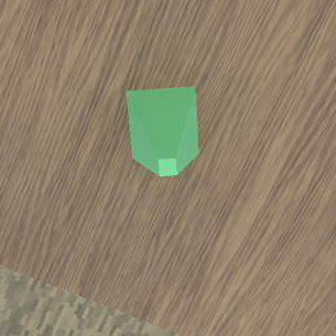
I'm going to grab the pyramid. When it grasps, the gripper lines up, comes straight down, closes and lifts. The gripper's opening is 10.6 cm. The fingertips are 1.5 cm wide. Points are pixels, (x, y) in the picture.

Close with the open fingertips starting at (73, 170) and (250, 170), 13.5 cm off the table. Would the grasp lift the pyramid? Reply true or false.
true
